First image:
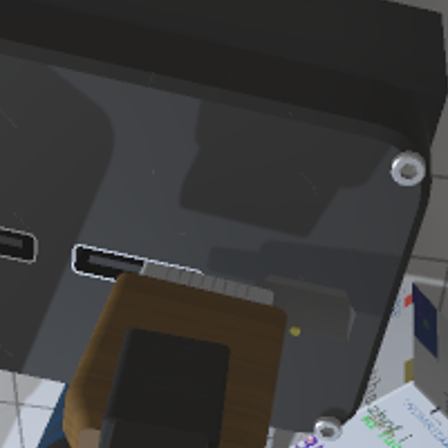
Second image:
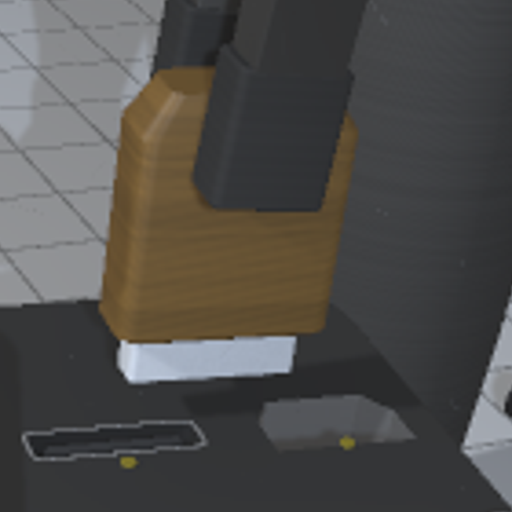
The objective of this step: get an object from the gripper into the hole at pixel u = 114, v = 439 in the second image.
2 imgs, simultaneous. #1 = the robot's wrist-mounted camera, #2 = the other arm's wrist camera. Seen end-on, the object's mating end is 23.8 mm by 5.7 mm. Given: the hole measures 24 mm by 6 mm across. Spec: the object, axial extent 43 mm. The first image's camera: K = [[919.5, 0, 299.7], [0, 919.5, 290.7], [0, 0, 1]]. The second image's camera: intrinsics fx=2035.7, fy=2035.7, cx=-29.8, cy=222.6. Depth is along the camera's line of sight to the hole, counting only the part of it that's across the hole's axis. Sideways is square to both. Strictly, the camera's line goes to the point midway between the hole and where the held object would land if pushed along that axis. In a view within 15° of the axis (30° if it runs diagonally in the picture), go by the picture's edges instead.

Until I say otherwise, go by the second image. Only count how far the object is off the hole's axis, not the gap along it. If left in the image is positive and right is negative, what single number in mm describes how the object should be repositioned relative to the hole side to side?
+10.7 mm

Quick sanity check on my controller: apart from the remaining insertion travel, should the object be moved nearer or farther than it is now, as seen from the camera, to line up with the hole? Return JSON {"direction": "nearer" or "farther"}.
{"direction": "nearer"}

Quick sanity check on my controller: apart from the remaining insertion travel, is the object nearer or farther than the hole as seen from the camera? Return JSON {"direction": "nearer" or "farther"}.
{"direction": "farther"}
